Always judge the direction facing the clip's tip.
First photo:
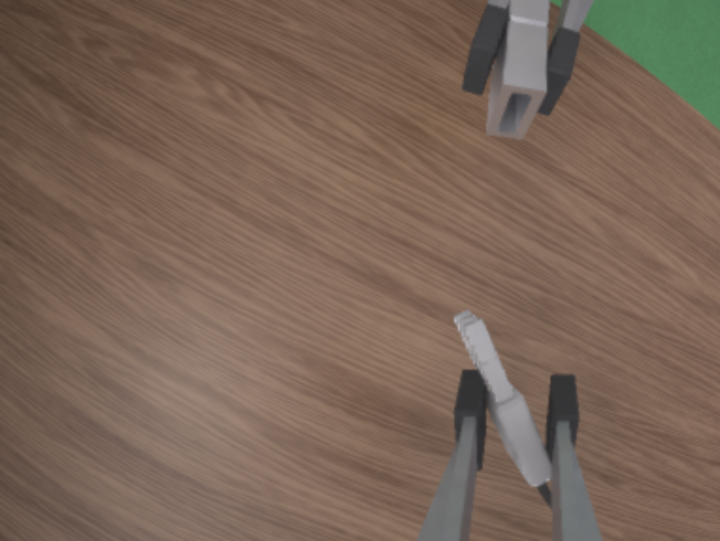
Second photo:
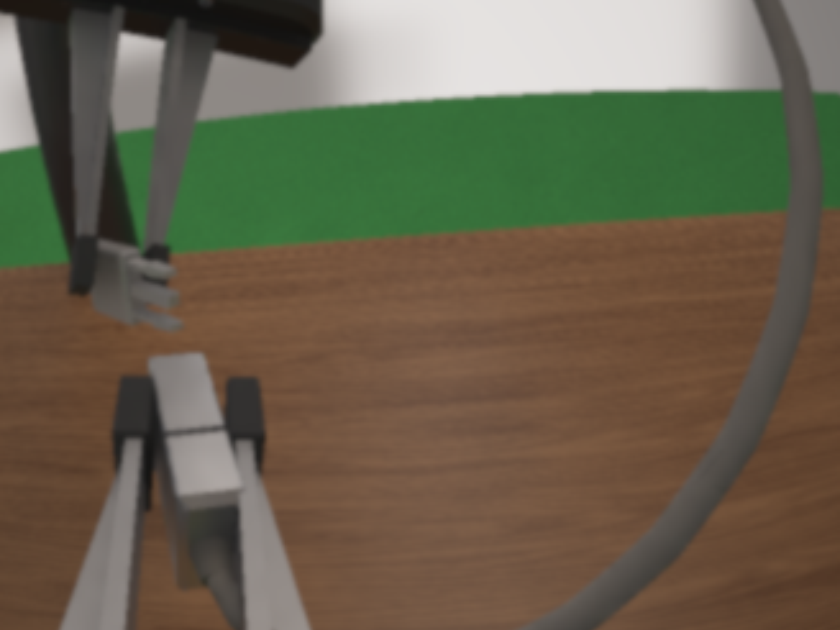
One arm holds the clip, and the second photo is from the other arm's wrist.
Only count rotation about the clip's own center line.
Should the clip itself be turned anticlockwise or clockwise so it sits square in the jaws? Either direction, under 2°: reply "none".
clockwise
